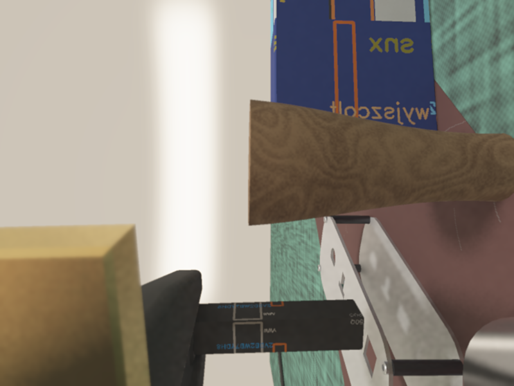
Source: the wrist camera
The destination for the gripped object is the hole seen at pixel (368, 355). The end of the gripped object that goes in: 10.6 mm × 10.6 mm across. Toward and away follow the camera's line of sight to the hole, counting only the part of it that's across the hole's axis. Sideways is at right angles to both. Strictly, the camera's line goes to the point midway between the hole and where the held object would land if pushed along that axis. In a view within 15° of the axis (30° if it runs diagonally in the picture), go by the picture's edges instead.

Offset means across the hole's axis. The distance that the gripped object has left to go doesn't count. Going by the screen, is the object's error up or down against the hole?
The error is up on the screen.

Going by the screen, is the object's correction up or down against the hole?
The correction is down on the screen.

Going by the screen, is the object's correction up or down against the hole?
The correction is down on the screen.

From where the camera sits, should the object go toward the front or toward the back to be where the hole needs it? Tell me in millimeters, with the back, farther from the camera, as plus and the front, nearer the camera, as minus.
+32 mm

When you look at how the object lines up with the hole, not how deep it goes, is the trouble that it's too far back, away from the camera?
No

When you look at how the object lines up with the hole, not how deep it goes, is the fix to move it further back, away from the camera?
Yes
